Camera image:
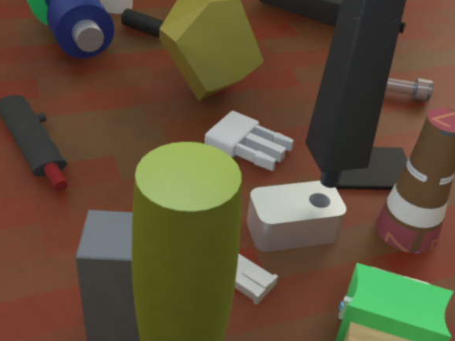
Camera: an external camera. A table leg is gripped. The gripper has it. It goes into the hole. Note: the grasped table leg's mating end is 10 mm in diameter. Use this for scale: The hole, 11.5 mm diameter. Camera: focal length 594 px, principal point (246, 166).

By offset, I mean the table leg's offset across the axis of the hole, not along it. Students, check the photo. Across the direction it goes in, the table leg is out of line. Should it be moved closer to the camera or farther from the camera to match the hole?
Closer
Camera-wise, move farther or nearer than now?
Nearer
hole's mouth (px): (319, 200)
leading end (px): (329, 182)
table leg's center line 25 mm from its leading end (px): (338, 143)
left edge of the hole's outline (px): (308, 197)
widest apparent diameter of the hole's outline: 22 px
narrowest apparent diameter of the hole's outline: 15 px
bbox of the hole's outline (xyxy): [308, 192, 330, 208]
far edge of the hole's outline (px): (321, 193)
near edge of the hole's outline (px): (317, 207)
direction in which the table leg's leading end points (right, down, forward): [-0.09, 0.76, 0.64]
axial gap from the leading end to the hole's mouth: 11.5 mm
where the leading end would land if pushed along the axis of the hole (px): (325, 198)
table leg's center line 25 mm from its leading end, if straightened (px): (338, 143)
